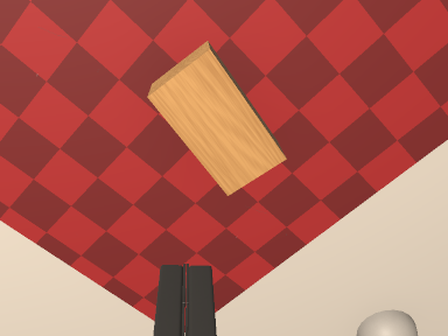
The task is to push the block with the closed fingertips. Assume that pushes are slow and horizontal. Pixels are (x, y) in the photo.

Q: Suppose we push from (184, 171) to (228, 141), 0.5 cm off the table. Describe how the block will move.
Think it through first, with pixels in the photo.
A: In the photo, it goes mostly right.
The center of mass is at (218, 120). Projected to the push's height, it's at (217, 115).
The push's line passes below the center of mass.
Pushing right, below the center of mass, turns it counterclockwise.
Answer: It slides, and turns counterclockwise by about 35° (seen from above).
